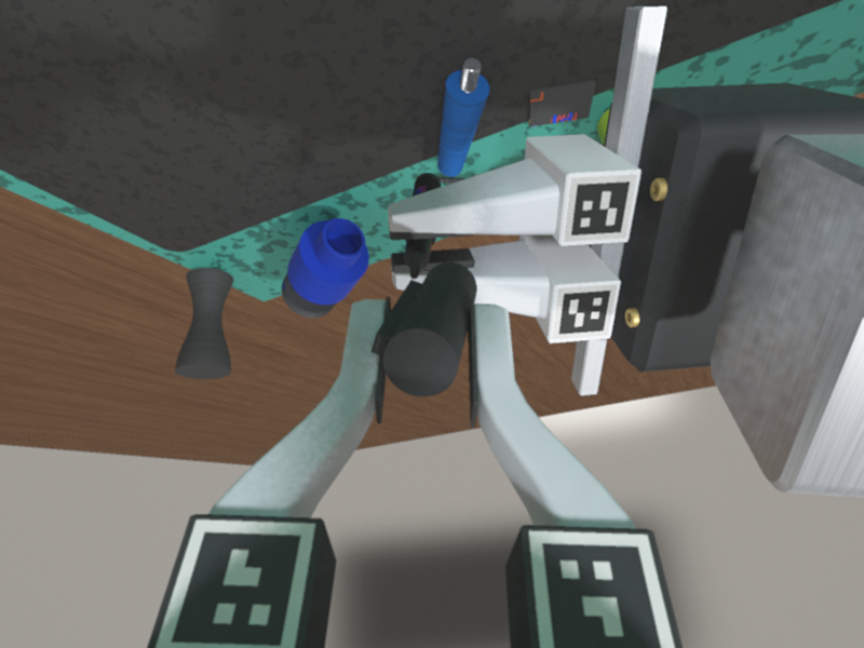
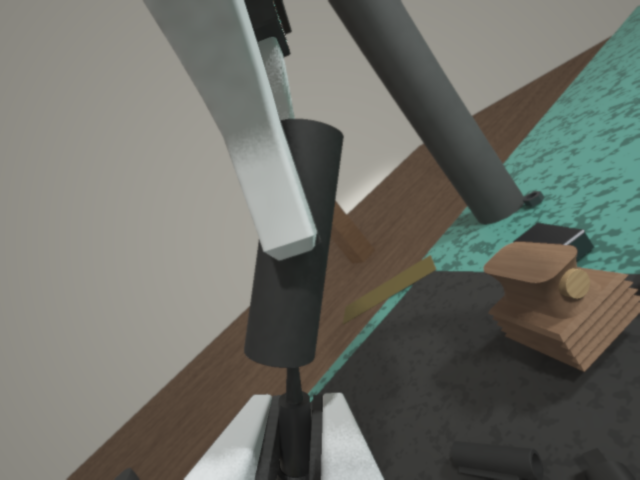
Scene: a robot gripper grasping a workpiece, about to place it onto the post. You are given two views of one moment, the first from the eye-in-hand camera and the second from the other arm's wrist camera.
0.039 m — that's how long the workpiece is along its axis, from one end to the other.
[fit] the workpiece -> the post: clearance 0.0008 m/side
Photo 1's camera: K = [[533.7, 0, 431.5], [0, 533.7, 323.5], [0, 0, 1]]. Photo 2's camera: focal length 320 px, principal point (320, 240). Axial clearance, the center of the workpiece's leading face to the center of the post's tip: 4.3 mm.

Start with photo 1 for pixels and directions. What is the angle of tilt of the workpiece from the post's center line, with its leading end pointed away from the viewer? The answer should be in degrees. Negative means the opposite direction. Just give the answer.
+9
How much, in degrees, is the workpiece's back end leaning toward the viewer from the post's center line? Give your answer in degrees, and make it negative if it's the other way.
+9
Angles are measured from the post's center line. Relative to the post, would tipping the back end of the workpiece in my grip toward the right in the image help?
Yes
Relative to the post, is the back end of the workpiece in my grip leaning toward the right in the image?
No
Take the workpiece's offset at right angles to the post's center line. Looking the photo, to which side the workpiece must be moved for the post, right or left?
Left
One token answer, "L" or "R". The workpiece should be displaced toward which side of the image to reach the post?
L
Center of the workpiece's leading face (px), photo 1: (450, 287)
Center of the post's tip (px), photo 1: (414, 275)
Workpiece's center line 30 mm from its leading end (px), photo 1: (429, 341)
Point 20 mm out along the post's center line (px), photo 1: (407, 319)
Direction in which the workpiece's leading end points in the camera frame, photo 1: [0.16, -0.38, 0.91]
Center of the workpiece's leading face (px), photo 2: (279, 354)
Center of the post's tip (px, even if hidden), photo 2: (292, 355)
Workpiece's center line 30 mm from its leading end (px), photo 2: (302, 183)
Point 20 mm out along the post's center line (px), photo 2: (287, 256)
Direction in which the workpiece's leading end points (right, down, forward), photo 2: [-0.13, 0.99, -0.02]
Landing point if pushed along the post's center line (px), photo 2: (280, 377)
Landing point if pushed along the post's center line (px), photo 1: (450, 279)
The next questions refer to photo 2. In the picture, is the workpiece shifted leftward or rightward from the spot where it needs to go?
It's shifted leftward.
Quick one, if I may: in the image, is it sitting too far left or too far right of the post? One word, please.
left
